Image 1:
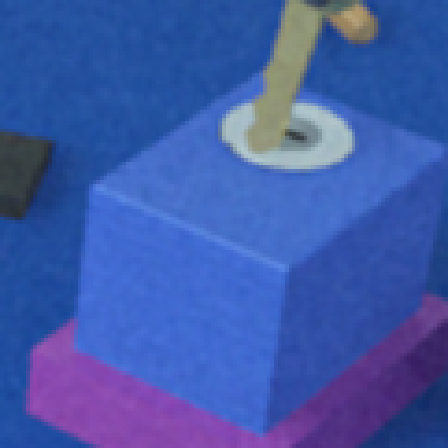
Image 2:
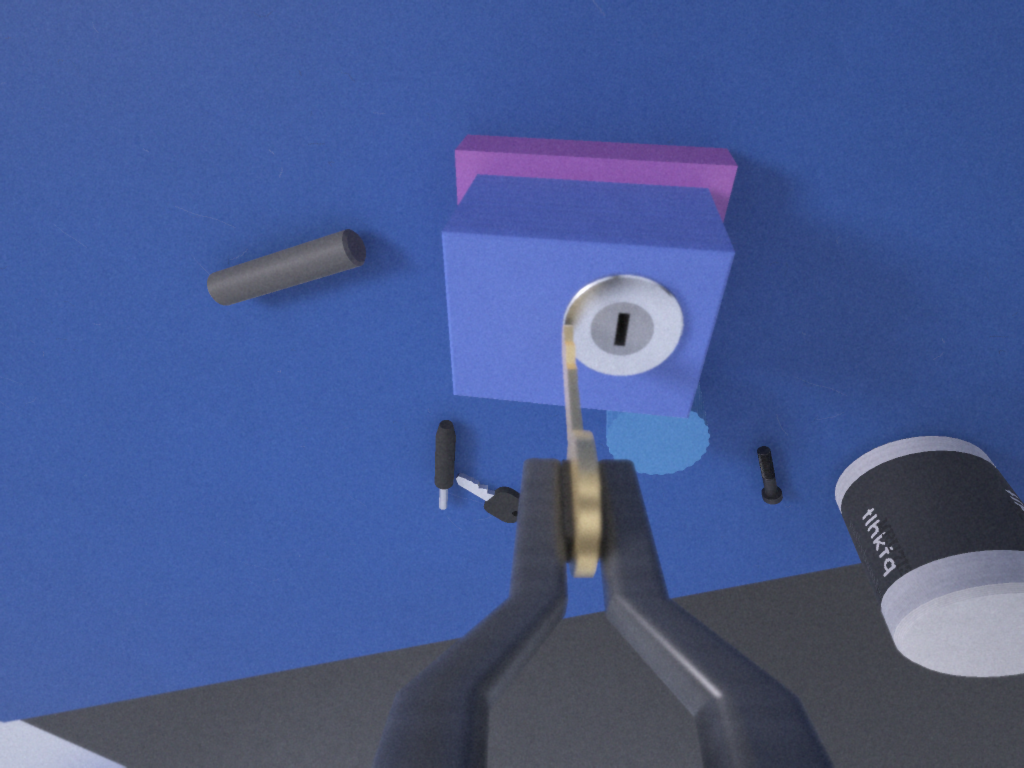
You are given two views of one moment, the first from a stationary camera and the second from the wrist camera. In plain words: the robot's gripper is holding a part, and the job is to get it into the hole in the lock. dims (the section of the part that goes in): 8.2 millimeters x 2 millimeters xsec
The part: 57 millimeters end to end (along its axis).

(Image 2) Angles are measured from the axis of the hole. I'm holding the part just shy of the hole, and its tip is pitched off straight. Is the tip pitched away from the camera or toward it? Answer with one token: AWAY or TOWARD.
TOWARD
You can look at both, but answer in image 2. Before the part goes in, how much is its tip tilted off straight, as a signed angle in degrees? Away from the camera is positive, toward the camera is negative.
-8°
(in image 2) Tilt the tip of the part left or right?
Right
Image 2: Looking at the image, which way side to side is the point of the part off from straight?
Left
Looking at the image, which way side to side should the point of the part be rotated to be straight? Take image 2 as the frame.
Right
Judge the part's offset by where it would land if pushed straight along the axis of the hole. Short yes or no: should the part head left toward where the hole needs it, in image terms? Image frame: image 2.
No
